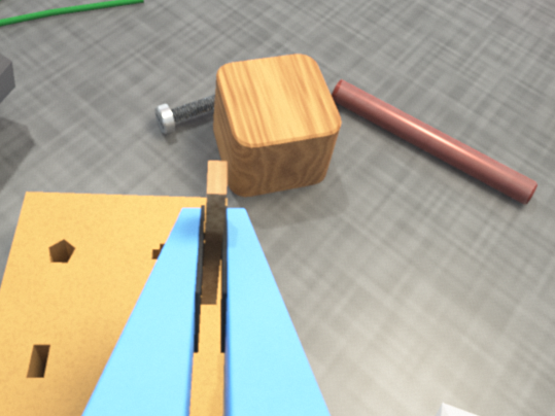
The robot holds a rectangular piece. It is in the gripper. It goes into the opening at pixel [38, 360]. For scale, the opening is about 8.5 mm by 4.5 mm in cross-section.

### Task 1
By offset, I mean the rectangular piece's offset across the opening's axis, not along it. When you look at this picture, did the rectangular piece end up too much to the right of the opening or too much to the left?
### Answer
right
